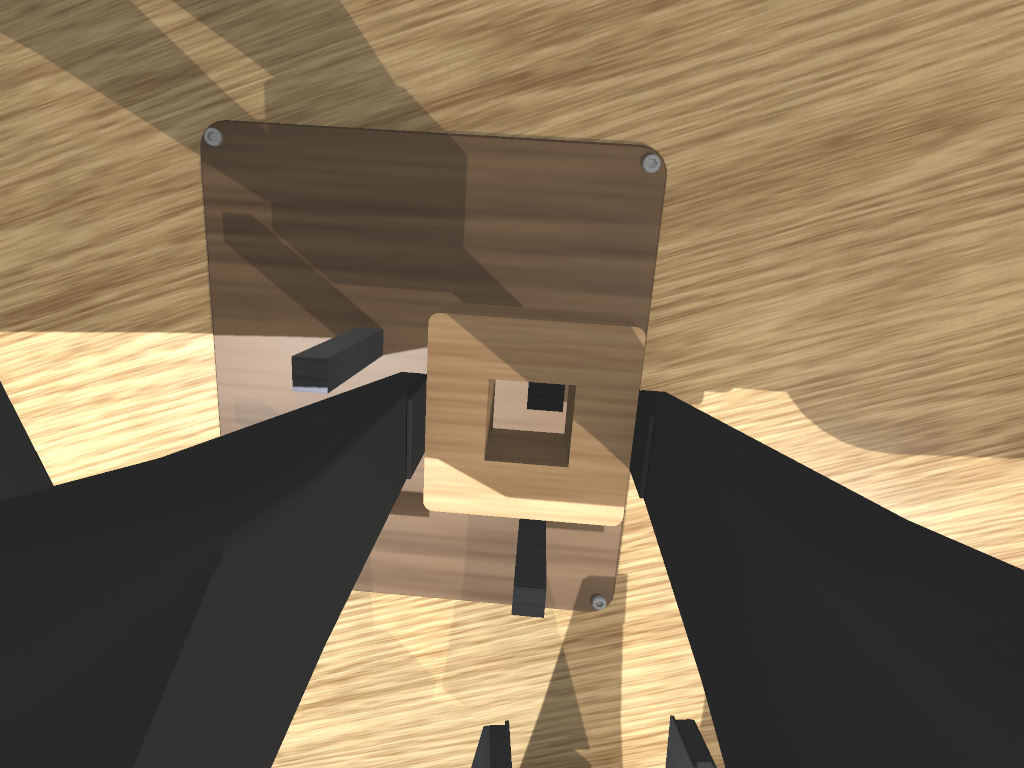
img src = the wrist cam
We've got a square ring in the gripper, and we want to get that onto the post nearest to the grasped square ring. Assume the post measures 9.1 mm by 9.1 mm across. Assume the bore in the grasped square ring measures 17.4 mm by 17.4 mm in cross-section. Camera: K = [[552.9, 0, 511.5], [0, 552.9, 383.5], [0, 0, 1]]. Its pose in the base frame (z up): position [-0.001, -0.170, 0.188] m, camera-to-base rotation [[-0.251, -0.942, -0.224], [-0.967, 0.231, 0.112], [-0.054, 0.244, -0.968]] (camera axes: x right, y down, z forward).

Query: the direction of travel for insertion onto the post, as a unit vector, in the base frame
[0.00, 0.00, -1.00]
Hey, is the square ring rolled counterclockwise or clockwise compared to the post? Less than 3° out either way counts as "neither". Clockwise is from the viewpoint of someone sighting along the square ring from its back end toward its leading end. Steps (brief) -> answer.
Across its leading end, its midline runs from (443, 389) to (619, 403)
Matched to the post, that would run from (443, 389) to (619, 403)
So it's rolled about 0°
=> neither
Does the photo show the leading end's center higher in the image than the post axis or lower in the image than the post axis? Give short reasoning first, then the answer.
Leading end at (531, 396), post at (546, 393)
Gap along the axis ≈ 6.9 mm
Pushed straight on, it lands at (531, 389)
Its miss has a component of 3.9 px up in the image
Scale that way ≈ 3.86 px/mm
Offset = 3.9 / 3.86 = 1.0 mm
=> Higher
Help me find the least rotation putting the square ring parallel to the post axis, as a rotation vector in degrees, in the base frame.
[0, 0, 0]
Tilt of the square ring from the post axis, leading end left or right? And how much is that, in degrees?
0°
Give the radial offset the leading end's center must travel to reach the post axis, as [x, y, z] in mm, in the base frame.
[-1.9, -3.3, 0.0]
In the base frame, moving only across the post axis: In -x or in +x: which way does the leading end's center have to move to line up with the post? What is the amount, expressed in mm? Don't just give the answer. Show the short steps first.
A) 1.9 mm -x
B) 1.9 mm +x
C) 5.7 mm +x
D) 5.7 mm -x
Move right ≈ 3.6 mm, along [-0.25, -0.97, 0.00]
Move down in the image ≈ 1.0 mm, along [-0.97, 0.25, 0.00]
x: 3.6 × -0.25 + 1.0 × -0.97 = -1.9 mm
=> A
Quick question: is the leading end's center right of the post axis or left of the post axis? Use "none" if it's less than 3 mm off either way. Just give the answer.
Left
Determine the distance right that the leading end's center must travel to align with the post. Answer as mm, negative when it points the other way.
+3.6
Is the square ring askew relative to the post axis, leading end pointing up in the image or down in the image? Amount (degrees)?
0°
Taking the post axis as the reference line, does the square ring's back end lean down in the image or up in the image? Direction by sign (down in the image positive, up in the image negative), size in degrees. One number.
0
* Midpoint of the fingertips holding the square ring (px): (529, 414)
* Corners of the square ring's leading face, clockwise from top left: (446, 301), (629, 314), (610, 485), (440, 471)
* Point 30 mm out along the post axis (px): (547, 432)
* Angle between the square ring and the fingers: 2°
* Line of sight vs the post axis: 15°
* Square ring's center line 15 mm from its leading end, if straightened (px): (529, 415)
